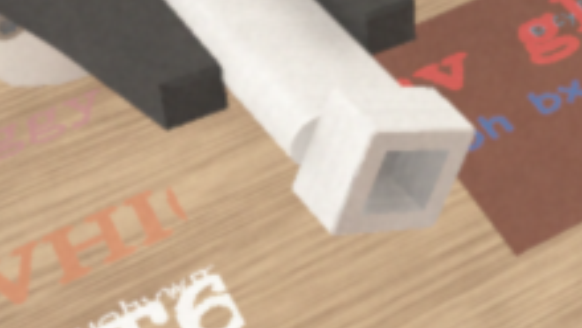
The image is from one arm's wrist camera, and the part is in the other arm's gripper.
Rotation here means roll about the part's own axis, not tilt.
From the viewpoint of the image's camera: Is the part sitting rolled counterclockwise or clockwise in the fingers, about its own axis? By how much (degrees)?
clockwise, 25 degrees
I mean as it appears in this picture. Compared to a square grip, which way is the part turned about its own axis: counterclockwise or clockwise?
clockwise
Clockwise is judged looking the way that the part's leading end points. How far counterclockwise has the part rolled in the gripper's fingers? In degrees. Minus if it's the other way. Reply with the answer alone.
25
